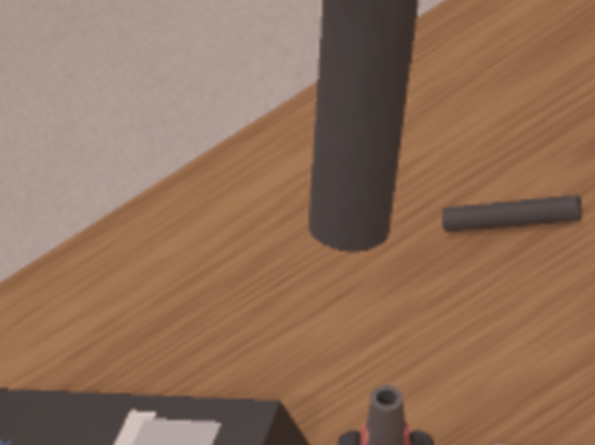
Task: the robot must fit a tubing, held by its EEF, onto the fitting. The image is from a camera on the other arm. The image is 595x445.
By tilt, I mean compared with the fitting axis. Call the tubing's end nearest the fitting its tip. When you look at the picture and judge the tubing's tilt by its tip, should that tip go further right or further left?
The tip should go further right.
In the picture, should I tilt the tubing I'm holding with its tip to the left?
No
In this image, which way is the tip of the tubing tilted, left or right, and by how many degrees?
Left, 6 degrees
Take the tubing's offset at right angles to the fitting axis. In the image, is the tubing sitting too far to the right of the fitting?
No
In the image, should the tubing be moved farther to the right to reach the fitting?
Yes
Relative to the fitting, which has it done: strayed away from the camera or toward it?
away
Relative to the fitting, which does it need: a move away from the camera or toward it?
toward
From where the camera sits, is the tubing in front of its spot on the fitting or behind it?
behind
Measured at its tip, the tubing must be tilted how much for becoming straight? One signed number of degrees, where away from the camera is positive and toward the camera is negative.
+10°
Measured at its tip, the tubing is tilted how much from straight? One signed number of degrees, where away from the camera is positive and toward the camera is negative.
-10°
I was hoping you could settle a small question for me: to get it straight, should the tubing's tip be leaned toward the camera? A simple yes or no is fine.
No
